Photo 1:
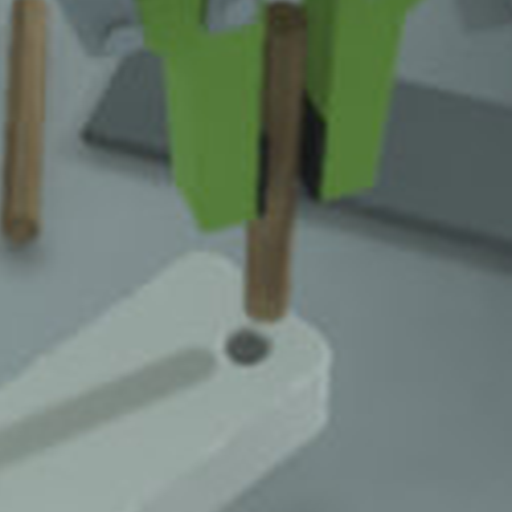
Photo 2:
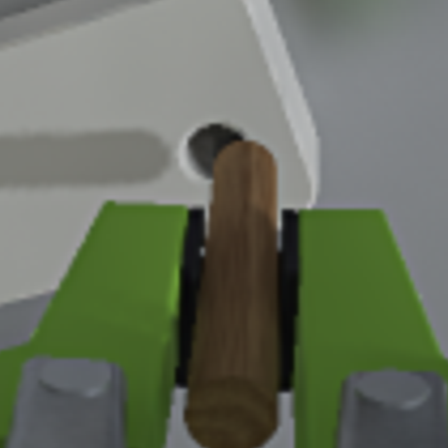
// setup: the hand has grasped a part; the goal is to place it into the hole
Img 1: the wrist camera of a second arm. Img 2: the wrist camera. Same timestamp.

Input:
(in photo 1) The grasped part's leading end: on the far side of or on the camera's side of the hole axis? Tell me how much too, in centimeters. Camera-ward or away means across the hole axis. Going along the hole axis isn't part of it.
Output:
far side, 0.23 cm
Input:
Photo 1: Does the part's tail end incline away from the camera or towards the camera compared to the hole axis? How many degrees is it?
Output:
away, 2°
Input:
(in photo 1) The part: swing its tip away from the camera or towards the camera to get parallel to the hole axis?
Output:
away
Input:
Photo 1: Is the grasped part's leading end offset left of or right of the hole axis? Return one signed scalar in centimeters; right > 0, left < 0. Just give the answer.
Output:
0.31
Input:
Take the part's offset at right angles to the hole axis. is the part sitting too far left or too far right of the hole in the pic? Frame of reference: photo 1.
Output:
too far right
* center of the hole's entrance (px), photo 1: (245, 344)
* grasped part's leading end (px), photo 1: (266, 306)
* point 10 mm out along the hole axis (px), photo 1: (245, 303)
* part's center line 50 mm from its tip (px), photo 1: (279, 50)
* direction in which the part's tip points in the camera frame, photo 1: [0.02, 0.54, 0.84]
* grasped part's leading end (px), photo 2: (245, 169)
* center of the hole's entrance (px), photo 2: (215, 155)
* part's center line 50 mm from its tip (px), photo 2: (234, 382)
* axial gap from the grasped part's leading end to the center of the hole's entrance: 0.65 cm
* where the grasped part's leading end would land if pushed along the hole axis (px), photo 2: (248, 149)
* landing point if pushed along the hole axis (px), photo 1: (265, 333)
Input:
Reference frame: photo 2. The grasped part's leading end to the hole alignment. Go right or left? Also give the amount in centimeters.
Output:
left, 0.36 cm
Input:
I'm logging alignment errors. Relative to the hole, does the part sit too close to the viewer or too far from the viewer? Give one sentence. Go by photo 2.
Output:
It sits too close to the viewer.
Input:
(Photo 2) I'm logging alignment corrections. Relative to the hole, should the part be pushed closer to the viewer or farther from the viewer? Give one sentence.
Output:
It should be pushed farther from the viewer.
